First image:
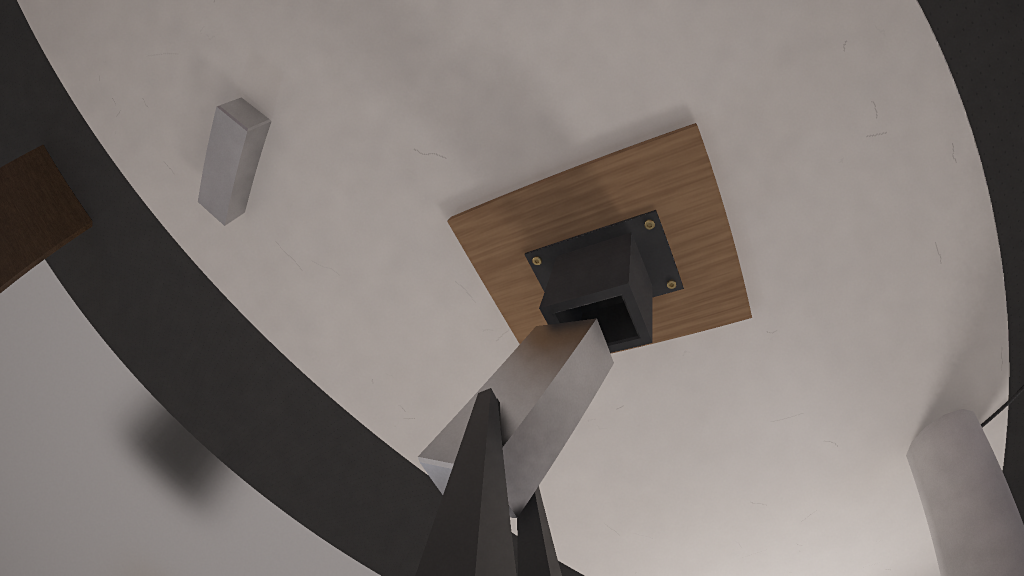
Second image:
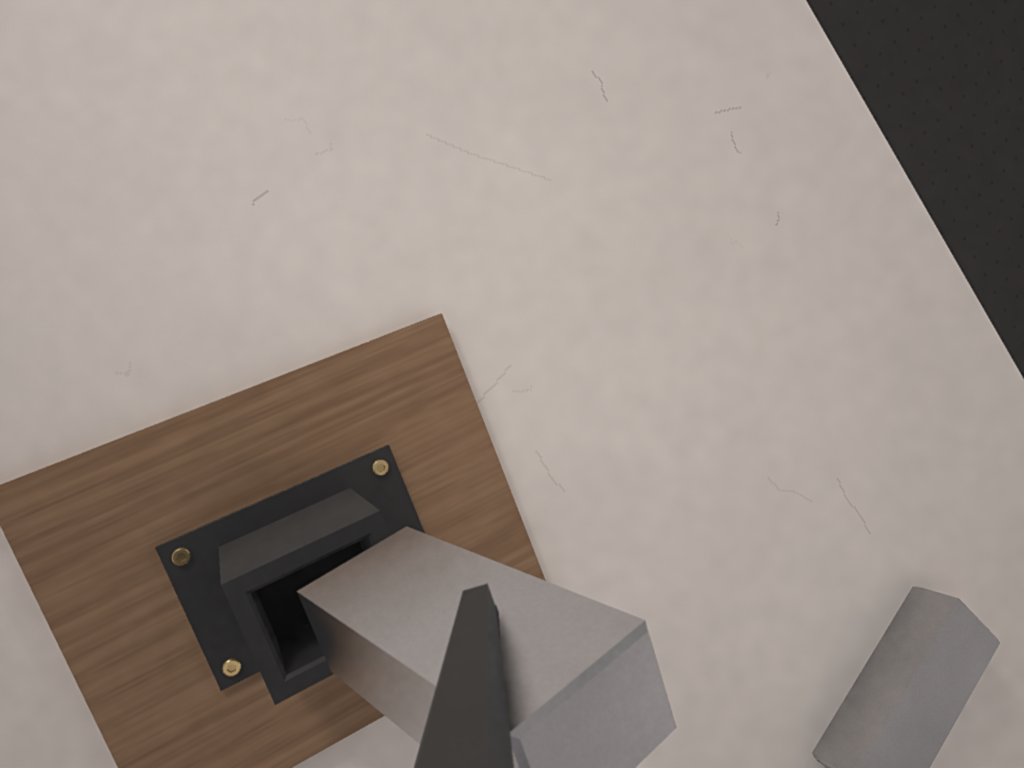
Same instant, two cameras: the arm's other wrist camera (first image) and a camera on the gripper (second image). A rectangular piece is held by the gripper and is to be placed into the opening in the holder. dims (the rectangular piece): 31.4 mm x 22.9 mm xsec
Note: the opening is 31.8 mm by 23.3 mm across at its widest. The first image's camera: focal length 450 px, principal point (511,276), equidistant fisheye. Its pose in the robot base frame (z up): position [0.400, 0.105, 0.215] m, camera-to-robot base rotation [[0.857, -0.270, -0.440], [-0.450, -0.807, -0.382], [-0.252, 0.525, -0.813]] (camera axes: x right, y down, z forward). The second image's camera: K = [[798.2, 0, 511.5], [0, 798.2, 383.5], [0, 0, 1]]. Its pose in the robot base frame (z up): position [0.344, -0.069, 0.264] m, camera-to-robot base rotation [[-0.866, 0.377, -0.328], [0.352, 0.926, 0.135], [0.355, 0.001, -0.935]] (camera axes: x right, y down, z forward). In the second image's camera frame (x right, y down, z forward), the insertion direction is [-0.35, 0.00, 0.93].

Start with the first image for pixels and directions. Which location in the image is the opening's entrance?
(596,326)
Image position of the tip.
(575,342)
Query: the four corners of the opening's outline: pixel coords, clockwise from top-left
(554,314), (621,296), (638,337), (574,352)
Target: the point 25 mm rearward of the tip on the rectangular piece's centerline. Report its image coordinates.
(550,377)
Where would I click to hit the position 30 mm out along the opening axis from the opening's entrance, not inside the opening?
(588,372)
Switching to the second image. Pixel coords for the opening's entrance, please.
(328,605)
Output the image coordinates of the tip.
(367,595)
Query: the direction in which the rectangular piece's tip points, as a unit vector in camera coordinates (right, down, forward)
[-0.59, -0.05, 0.80]
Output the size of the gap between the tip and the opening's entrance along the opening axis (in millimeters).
8.3
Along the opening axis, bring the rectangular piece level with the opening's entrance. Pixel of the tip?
(361,587)
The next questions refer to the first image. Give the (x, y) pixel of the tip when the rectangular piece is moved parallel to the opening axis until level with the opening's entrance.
(578,331)
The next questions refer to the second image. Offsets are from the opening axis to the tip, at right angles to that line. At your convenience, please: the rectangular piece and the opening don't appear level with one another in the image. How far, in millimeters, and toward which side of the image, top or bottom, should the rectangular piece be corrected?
Toward the bottom, 3.8 mm
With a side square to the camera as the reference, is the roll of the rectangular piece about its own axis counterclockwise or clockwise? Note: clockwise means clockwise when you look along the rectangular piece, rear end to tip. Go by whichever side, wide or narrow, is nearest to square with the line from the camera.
clockwise
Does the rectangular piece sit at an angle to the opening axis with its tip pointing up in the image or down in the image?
up
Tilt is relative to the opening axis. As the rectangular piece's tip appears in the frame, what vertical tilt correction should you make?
Tip tilted down
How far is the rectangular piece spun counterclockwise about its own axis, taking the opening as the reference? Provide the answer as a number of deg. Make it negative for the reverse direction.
0.5
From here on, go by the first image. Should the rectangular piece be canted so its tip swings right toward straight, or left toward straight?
Left
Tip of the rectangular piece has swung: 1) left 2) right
2
